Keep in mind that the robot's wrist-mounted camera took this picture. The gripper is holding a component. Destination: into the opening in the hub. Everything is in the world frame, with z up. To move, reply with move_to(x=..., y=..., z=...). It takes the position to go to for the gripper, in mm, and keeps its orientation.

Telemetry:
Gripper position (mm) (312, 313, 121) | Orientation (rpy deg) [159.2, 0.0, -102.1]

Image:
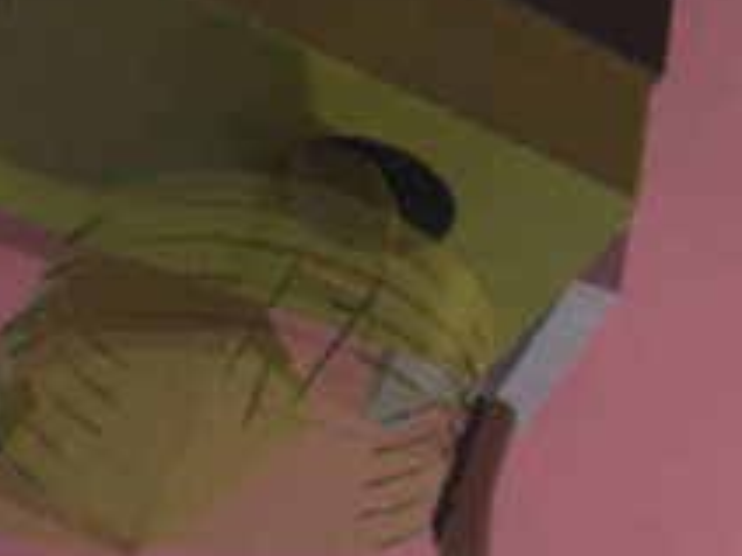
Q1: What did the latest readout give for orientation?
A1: [159.2, 0.0, -102.1]
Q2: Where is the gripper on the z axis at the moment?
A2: 121 mm
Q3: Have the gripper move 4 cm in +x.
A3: move_to(x=352, y=313, z=121)
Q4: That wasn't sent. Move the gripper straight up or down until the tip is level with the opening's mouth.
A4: move_to(x=312, y=313, z=121)
